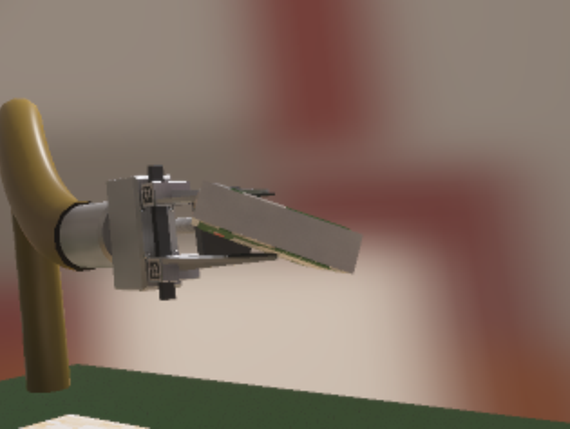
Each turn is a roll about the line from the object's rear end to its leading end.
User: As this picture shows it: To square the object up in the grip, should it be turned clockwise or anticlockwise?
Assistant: Anticlockwise
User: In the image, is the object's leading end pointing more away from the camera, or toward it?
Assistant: Toward
